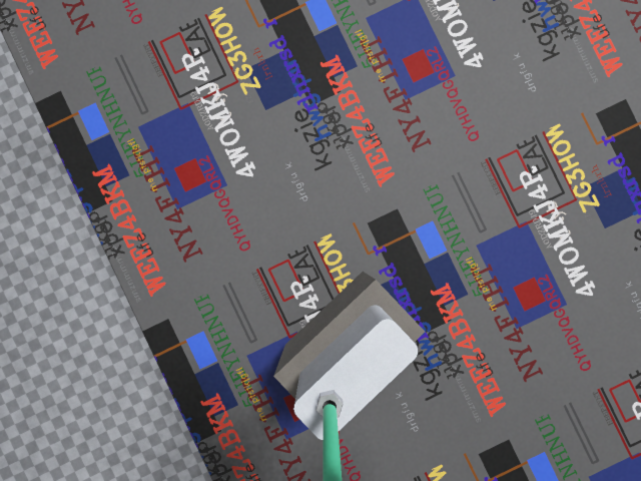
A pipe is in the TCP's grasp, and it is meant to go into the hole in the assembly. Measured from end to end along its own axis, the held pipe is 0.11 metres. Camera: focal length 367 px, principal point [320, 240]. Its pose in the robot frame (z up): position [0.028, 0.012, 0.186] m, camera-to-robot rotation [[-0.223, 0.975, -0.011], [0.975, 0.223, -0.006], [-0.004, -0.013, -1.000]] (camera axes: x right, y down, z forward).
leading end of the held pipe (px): [329, 411]
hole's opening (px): [329, 407]
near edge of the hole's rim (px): [329, 400]
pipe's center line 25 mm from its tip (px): [330, 435]
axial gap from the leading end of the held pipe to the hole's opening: 5 mm
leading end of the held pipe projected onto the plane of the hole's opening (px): [329, 407]

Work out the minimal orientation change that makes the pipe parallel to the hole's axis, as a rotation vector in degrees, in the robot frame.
[0, -2, 0]

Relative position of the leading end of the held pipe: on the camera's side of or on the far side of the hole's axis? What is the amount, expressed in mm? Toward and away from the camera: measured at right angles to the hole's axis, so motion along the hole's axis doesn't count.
0 mm

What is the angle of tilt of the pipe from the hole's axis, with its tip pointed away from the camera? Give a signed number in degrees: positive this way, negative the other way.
-2

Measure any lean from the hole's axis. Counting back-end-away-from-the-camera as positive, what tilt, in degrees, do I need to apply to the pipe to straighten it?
-2 degrees

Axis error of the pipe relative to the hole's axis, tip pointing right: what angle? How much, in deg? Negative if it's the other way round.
0

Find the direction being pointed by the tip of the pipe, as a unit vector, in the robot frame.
[-0.04, -0.01, -1.00]

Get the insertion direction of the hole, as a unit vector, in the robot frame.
[0.00, 0.00, -1.00]

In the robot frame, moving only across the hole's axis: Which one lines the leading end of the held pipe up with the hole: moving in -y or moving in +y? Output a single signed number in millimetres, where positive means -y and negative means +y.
0
